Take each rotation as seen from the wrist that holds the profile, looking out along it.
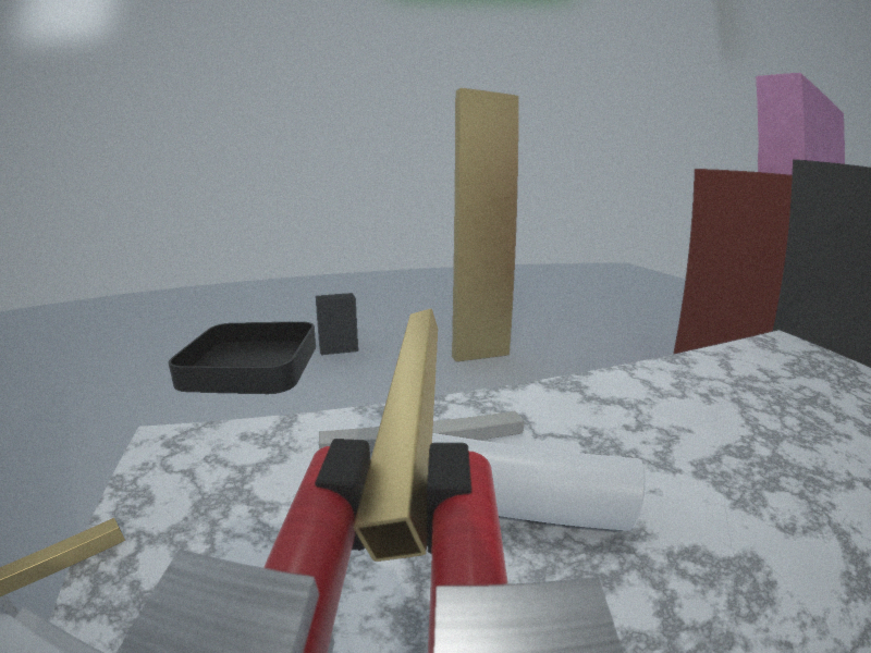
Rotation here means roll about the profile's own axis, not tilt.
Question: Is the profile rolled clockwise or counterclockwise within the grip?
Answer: counterclockwise

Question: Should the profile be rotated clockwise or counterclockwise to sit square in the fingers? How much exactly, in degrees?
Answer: 17° clockwise
